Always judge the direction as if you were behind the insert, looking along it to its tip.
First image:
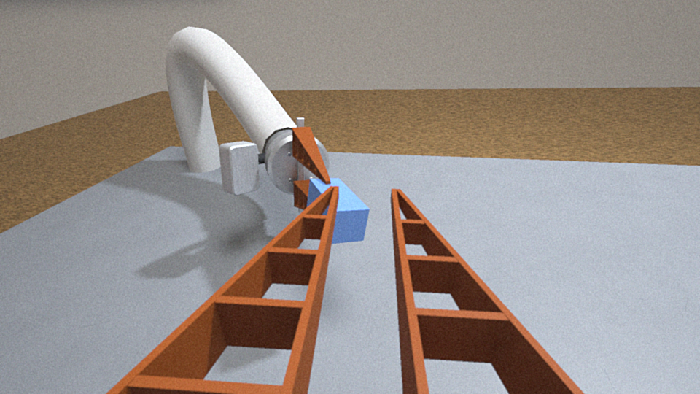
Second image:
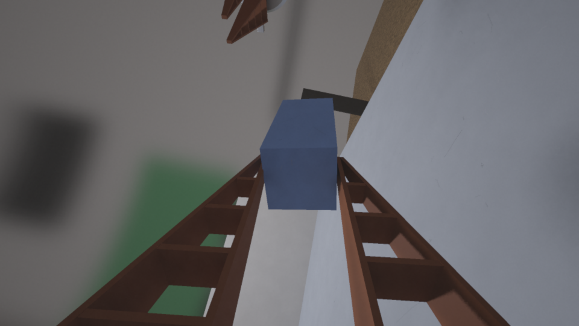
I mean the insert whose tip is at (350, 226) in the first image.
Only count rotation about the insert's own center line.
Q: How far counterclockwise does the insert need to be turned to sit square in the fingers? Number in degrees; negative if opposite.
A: -5
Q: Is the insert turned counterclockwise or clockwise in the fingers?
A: Counterclockwise
